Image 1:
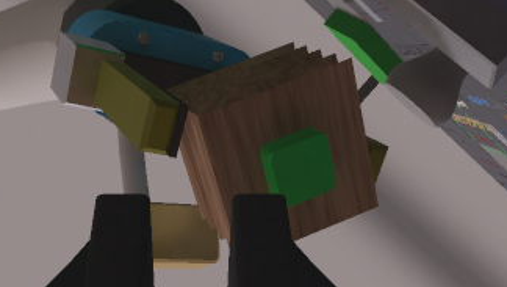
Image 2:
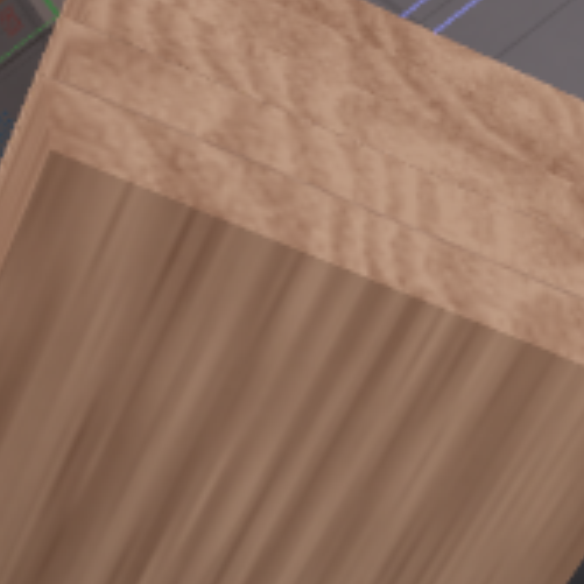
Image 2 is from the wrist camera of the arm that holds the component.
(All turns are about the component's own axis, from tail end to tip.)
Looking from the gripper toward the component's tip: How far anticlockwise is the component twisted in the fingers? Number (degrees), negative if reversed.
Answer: -31.6
